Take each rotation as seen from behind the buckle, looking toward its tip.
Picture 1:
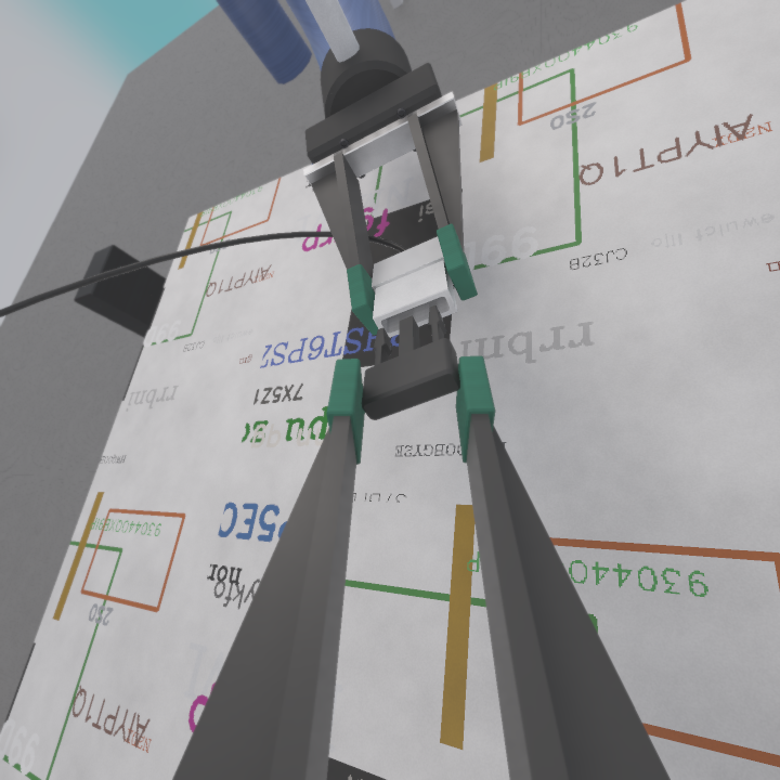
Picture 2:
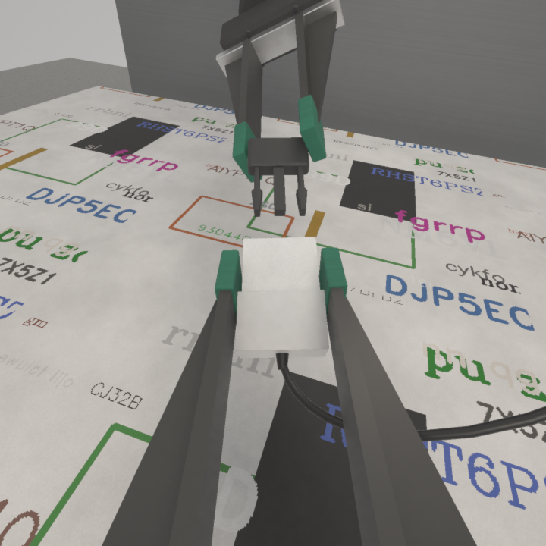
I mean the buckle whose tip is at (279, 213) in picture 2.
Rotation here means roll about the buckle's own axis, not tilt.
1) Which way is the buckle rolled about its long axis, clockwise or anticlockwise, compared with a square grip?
Anticlockwise
